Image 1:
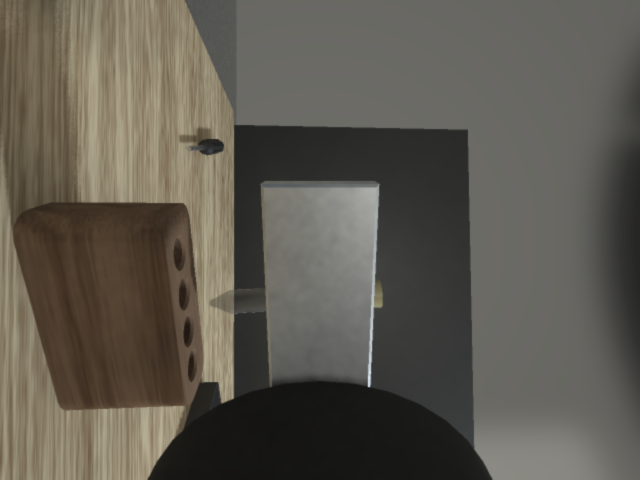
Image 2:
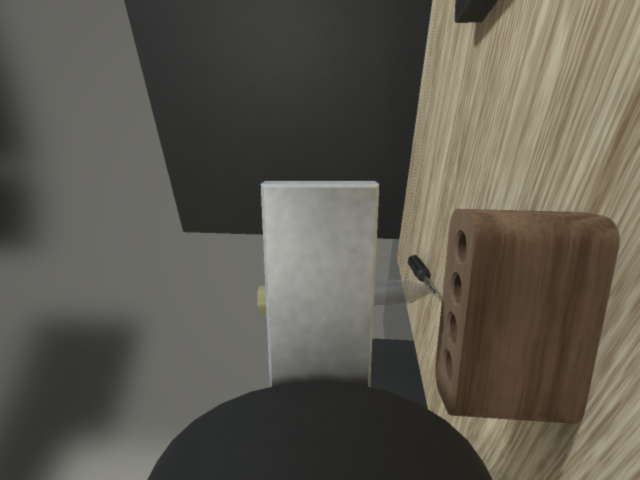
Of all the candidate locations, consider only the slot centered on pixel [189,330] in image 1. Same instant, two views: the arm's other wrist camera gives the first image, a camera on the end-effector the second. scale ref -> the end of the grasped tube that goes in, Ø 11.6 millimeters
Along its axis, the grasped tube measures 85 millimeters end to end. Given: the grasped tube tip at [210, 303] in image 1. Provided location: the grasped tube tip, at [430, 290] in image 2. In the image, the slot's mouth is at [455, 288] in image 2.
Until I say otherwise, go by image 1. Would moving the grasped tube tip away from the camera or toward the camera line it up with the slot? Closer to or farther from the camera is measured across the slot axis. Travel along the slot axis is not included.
toward

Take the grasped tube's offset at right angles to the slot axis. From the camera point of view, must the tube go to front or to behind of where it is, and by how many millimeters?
To front, 9.3 mm

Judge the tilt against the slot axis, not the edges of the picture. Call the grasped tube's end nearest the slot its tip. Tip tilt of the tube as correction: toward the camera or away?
As correction, the tip should be tilted 6° toward the camera.

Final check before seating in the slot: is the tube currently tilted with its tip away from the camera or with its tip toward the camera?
It is tilted with its tip 6° away from the camera.

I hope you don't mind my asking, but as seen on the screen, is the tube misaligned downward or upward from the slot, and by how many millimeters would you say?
Upward, 12.7 mm

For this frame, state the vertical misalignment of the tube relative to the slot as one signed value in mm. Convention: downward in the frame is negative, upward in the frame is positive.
+12.7 mm

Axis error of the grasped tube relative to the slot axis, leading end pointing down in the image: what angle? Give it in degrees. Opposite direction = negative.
+2

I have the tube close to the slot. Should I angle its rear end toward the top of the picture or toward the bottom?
Bottom
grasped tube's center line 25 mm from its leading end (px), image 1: [260, 300]
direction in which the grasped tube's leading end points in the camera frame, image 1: [-1.00, 0.06, 0.01]
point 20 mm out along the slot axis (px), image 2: [410, 287]
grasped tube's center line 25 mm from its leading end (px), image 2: [380, 293]
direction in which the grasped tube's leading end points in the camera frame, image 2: [1.00, -0.06, -0.02]
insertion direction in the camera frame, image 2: [1.00, 0.03, -0.07]
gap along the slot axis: 7.1 mm
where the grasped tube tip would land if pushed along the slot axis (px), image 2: [445, 290]
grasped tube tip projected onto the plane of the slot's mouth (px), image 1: [196, 303]

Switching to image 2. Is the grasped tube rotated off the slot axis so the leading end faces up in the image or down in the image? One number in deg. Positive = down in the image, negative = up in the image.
-6

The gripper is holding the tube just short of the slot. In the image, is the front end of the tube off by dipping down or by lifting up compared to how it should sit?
up
